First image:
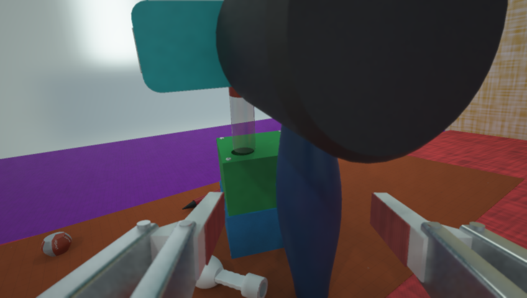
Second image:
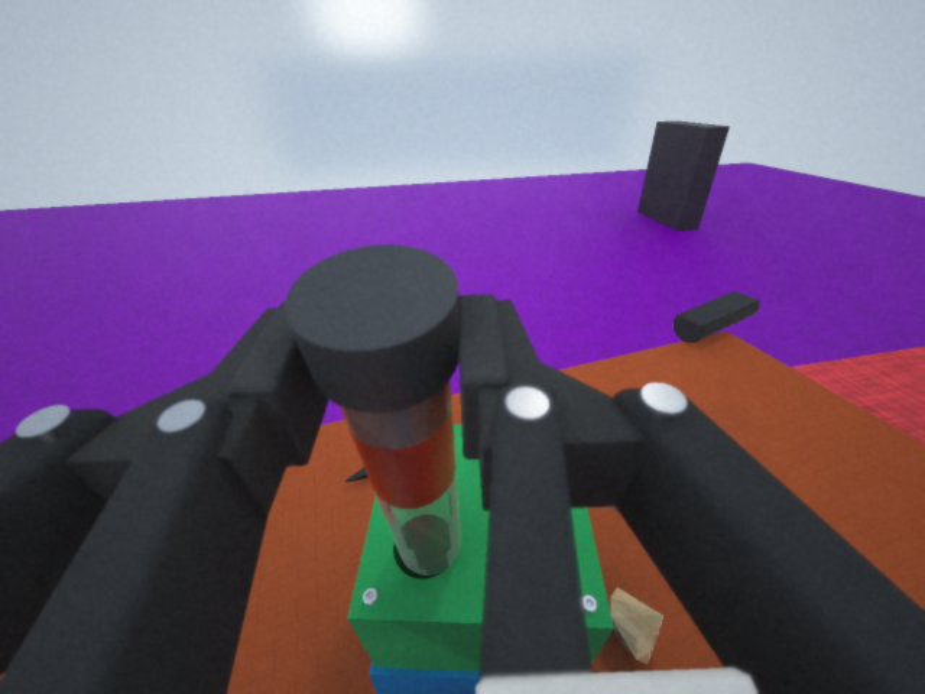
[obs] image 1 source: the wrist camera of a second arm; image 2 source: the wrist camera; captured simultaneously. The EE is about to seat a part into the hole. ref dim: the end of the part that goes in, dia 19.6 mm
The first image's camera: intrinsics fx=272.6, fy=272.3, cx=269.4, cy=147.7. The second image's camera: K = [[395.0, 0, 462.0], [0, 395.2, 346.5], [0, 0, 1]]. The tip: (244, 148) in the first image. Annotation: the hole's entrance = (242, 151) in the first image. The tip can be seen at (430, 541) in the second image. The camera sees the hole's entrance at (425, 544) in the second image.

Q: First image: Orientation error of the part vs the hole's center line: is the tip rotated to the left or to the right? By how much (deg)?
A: Left, 1.5 degrees
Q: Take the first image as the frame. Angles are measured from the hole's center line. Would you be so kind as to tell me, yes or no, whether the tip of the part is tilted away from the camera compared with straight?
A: Yes
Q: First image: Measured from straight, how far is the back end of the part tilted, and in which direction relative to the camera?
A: 6.7°, toward the camera
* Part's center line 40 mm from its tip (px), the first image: (242, 104)
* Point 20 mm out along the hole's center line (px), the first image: (240, 129)
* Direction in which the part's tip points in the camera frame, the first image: [0.01, 0.90, 0.44]
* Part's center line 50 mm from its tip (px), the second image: (412, 463)
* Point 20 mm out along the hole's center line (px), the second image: (419, 512)
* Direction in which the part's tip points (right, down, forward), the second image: [0.02, 0.70, 0.71]
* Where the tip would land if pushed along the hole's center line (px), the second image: (430, 544)
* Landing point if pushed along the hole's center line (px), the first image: (244, 151)
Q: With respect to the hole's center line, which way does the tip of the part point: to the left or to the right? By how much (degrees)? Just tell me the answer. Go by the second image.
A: Right, 1.3 degrees
